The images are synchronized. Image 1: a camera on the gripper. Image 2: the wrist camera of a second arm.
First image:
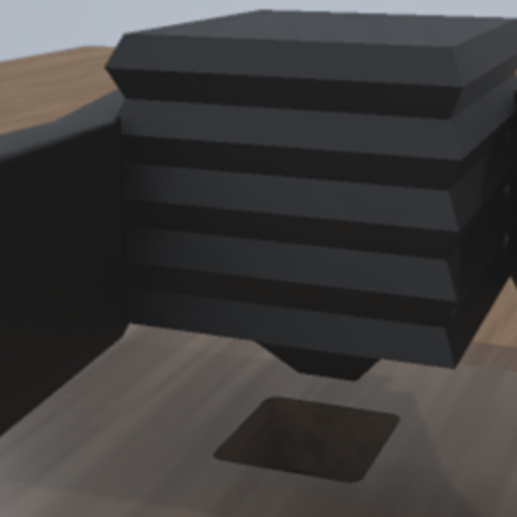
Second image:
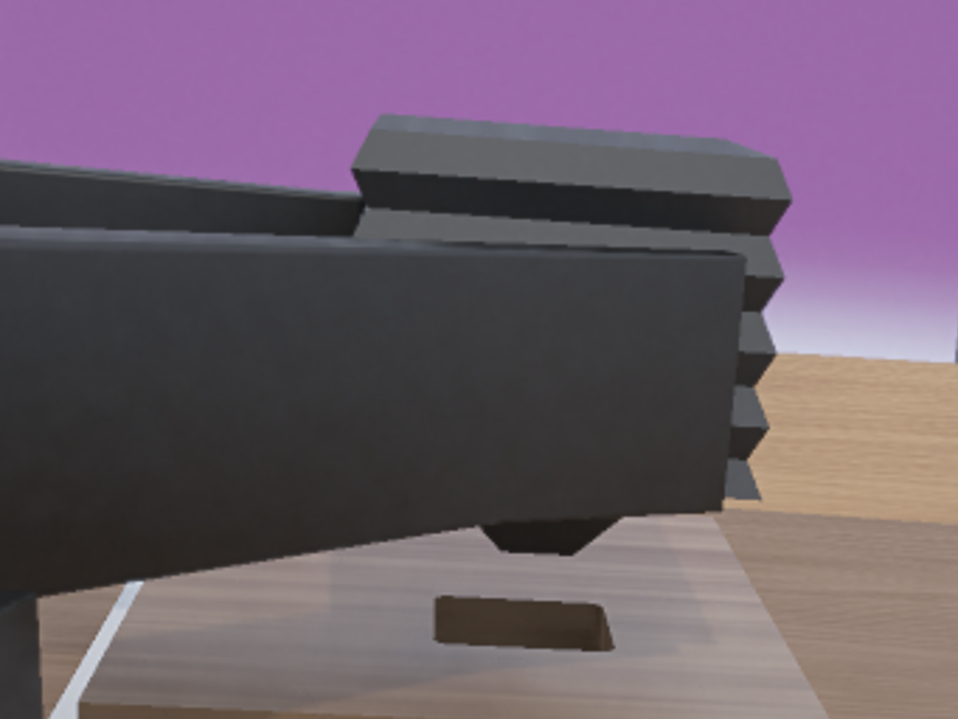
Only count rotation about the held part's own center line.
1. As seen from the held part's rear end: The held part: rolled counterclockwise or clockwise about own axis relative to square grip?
clockwise
